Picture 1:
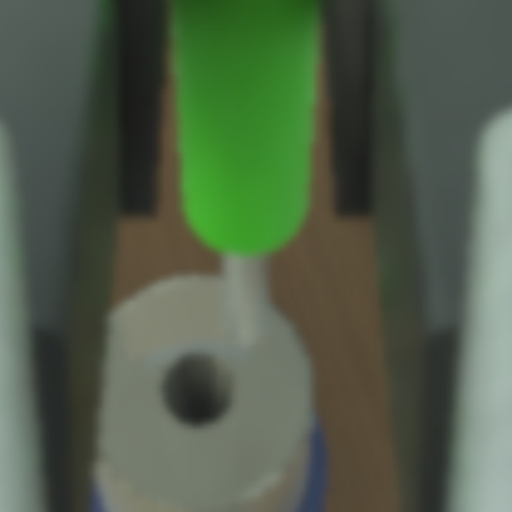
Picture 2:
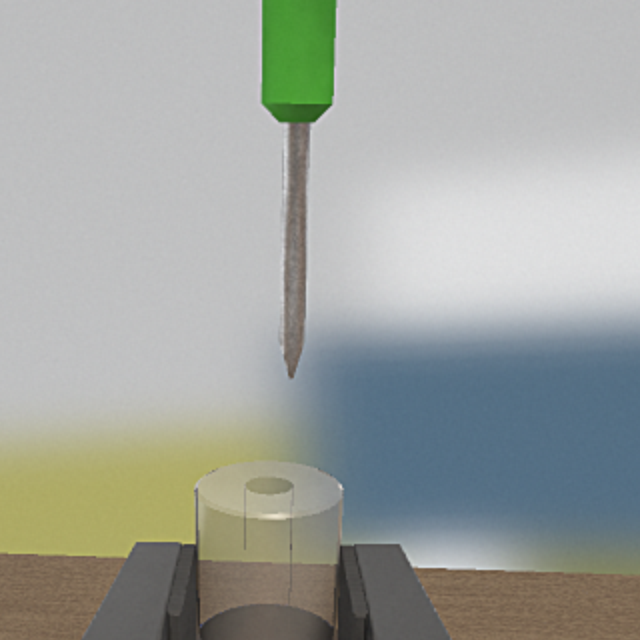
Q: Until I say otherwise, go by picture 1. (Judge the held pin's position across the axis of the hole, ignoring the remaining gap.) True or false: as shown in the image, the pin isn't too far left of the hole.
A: True
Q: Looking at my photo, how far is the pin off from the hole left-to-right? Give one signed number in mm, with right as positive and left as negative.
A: +3 mm
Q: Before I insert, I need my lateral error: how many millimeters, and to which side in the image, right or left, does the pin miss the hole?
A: 3 mm, right
